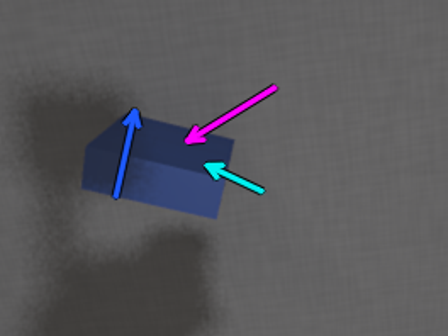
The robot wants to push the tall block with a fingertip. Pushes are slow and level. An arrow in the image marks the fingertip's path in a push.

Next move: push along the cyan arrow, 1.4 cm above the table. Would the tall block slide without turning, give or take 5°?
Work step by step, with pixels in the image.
The push goes from (261, 191) to (207, 165).
In the image, it goes mostly left.
The center of mass is at (167, 161). Projected to the push's height, it's at (174, 149).
The push's line passes through the center of mass.
Pushing left, through the center of mass, slides it with almost no turn.
Answer: Yes
